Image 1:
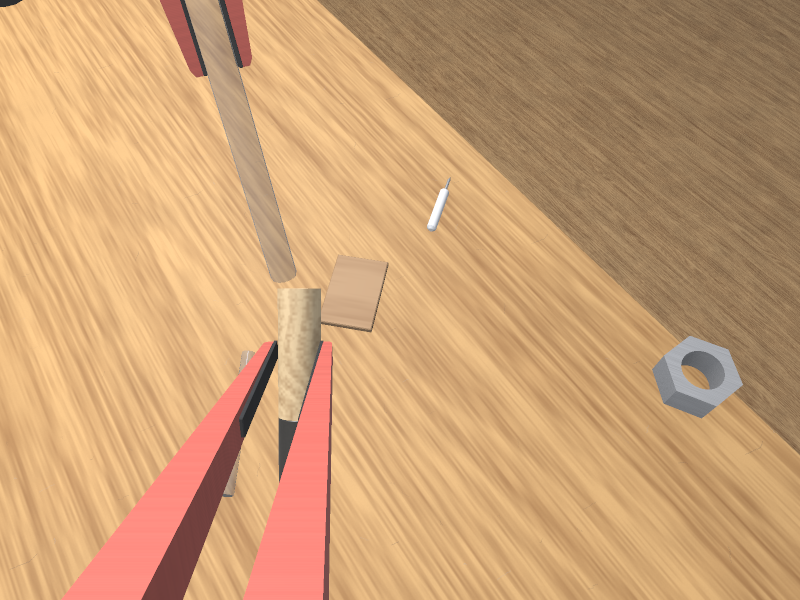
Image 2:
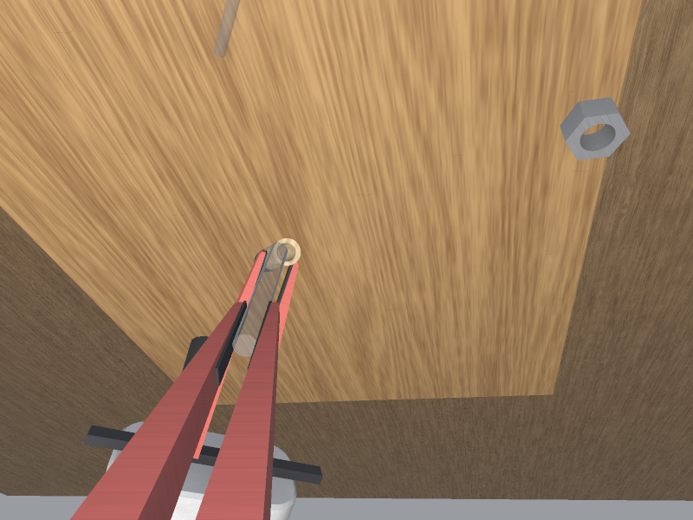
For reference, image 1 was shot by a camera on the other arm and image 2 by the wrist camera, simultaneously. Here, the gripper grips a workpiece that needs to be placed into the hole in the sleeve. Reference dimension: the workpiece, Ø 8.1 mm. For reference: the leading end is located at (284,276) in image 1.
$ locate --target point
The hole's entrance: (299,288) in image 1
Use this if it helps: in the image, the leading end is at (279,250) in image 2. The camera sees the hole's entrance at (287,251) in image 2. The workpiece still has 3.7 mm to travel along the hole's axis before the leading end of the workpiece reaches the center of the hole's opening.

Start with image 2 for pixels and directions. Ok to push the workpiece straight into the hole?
No. Tilt the workpiece's rear end 16.2° right and 25.6° toward the top of the picture, pivoting on its leading end. Shift the workpiece 5 mm right. Then guide it straight in.
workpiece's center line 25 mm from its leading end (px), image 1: (262,201)
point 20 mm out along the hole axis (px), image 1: (299,224)
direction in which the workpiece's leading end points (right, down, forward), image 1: [0.16, 0.84, 0.52]
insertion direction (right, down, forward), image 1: [0.00, 1.00, 0.03]
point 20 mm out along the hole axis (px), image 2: (296,248)
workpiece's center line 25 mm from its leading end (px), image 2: (272,270)
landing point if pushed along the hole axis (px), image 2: (277,250)
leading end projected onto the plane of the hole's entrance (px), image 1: (284,288)
